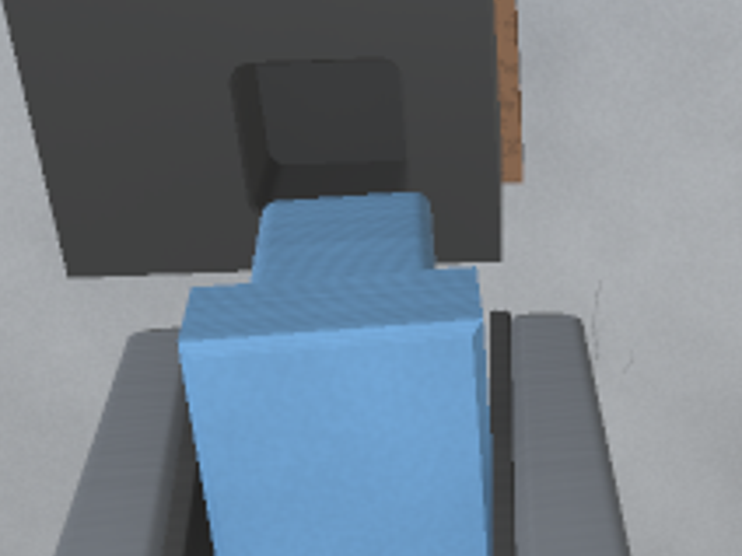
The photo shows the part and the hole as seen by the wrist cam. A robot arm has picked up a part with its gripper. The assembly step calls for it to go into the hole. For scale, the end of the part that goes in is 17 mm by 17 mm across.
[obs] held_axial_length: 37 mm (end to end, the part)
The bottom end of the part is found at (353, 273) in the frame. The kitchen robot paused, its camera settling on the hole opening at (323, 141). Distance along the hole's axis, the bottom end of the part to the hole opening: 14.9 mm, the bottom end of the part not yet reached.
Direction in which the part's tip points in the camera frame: [-0.10, -0.49, 0.87]

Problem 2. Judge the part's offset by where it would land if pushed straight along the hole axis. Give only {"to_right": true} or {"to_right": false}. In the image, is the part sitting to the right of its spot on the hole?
{"to_right": true}

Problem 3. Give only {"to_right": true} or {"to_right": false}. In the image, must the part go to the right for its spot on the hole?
{"to_right": false}
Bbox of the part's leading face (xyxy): [259, 190, 441, 352]

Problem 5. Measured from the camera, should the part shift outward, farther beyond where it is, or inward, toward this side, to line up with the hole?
Inward

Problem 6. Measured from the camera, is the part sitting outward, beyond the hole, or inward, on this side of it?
Outward

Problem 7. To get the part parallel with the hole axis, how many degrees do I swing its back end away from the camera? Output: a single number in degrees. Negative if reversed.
4.9
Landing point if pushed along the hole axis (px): (364, 208)
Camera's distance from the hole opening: 16.5 cm
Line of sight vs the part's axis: 24.8°
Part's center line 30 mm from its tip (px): (348, 420)

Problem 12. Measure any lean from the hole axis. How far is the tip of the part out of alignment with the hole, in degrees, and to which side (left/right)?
3.2 degrees, left

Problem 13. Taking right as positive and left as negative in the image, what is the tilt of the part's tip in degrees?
-3.2°
